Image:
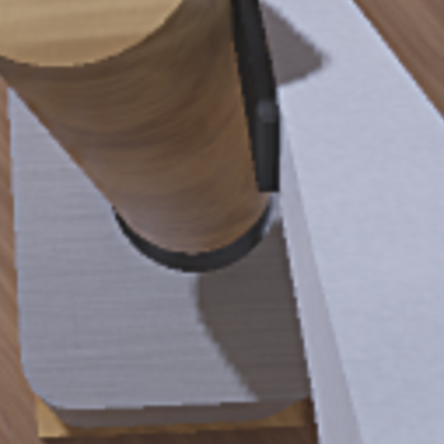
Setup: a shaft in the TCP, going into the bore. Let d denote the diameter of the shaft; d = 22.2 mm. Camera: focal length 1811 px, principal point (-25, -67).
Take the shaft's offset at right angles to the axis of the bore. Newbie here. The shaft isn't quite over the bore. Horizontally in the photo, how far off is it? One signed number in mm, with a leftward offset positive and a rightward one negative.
+0.9 mm

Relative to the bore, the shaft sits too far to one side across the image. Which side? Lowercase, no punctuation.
left

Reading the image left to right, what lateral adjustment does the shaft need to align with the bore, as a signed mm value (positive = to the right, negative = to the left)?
+0.9 mm

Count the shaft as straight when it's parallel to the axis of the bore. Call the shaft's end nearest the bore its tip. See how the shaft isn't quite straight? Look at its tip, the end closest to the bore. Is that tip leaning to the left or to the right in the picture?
Right
